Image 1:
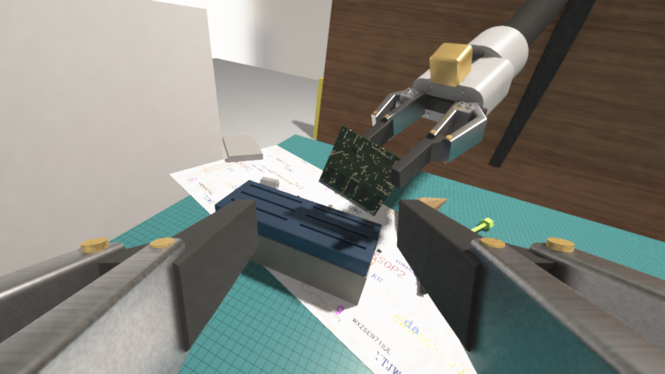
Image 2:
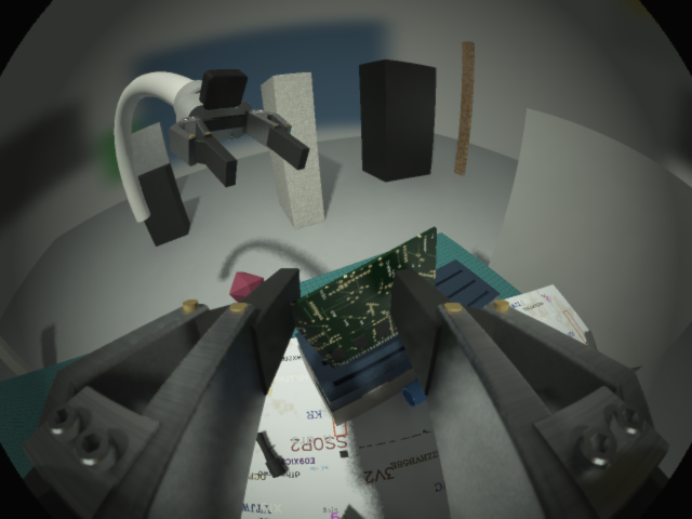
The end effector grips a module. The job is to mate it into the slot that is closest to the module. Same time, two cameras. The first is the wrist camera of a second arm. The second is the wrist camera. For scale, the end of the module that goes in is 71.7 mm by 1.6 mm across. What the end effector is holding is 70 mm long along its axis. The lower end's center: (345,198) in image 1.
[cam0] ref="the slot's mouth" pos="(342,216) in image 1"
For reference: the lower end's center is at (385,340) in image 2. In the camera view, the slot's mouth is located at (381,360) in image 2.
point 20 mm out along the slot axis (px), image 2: (383,345)
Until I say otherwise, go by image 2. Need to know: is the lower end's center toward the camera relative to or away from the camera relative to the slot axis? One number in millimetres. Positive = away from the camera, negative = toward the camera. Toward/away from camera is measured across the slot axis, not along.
0.3
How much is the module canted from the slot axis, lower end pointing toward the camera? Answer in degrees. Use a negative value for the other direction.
-10
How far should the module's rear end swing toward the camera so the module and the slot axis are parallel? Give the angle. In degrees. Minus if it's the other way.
-10
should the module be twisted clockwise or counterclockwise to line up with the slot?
counterclockwise
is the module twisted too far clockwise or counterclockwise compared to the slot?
clockwise
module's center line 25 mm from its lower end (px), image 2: (379,321)
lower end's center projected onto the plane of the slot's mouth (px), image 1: (341,216)
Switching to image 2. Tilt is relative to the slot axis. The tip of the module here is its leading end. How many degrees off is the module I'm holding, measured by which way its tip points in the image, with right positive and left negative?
10°
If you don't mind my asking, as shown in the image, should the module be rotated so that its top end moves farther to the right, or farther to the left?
Its top end should move 10° farther to the right.
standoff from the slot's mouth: 25.1 mm
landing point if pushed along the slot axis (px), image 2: (382,359)
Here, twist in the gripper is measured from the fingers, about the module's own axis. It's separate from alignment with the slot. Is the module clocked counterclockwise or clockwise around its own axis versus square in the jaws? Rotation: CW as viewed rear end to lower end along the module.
counterclockwise
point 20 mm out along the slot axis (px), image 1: (345,202)
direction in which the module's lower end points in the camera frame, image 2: [0.25, 0.68, 0.69]
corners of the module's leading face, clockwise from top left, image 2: (335,366), (429,311), (431,313), (336,368)
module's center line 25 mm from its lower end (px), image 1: (355,181)
